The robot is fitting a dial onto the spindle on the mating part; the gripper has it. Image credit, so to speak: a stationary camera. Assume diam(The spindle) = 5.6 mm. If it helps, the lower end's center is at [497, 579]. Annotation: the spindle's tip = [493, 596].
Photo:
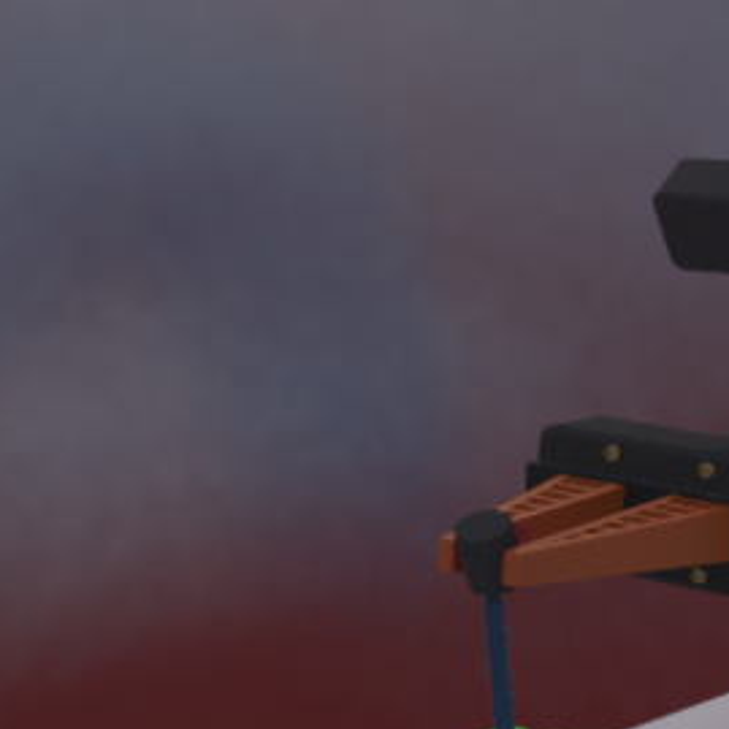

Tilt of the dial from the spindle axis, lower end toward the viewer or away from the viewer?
Away
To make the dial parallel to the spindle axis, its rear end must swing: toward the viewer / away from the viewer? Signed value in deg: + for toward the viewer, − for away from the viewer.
-22
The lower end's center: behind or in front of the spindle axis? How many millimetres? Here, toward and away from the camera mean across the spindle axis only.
Can't tell exactly from this view: probably between 7 mm in front and 8 mm behind. I'd look again from closer, or from another side.
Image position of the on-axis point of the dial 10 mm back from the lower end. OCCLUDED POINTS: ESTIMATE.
[489, 550]
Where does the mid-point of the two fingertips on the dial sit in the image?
[478, 562]
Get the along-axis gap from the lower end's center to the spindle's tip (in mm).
4 mm
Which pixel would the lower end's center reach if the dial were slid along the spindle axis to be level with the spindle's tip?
[498, 593]
